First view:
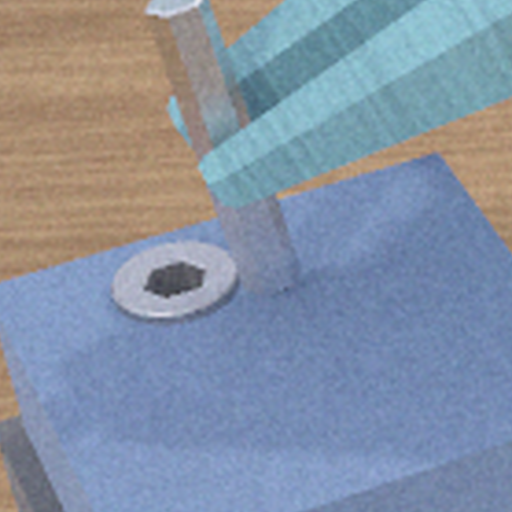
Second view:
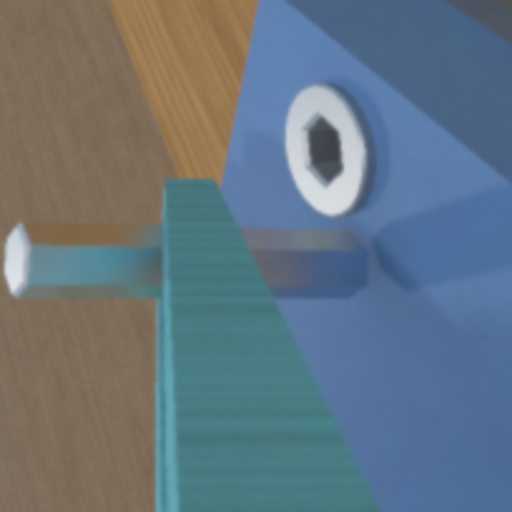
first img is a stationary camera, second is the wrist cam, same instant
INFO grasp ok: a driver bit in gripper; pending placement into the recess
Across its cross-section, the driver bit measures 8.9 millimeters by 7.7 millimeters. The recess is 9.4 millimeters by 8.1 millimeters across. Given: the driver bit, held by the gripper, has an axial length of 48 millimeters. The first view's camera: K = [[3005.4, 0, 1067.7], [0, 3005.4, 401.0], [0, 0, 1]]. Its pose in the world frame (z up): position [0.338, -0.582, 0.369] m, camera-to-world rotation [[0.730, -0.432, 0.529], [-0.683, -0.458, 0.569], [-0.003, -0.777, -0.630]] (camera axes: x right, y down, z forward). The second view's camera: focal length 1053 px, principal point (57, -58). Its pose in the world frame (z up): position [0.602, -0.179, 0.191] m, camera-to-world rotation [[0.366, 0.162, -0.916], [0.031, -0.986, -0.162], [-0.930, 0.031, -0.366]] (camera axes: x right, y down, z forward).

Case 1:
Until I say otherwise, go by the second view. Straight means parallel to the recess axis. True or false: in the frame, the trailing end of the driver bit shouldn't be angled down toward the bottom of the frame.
False

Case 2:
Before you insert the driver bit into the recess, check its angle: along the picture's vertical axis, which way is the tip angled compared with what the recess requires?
Down

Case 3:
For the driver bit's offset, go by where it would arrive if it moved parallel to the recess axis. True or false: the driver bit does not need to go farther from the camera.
False

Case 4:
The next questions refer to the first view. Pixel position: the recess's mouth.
(174, 276)

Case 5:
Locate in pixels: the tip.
(274, 283)

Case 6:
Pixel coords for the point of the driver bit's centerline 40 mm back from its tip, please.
(190, 46)

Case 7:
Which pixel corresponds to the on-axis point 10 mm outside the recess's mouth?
(161, 221)

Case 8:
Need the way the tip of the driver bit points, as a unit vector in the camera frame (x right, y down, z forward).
[0.14, 0.80, 0.58]

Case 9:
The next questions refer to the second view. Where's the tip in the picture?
(352, 263)

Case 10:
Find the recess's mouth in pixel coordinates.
(321, 149)

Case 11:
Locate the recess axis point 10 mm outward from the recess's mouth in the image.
(260, 157)

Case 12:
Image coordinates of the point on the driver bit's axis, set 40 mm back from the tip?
(73, 260)

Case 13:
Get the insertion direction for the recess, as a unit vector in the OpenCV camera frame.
[0.93, -0.03, 0.37]

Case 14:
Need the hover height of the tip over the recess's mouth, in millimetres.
1 mm

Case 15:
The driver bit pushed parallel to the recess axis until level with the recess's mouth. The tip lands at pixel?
(357, 263)

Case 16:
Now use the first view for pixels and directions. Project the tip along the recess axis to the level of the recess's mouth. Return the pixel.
(274, 286)

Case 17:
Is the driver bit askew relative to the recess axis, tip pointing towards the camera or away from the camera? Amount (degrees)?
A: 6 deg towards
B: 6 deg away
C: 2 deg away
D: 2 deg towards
A

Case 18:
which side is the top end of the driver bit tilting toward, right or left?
left

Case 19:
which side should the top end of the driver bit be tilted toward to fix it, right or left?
right

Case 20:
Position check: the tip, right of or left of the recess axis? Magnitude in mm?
Right, 14 mm

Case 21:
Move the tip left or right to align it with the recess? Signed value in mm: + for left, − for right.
14
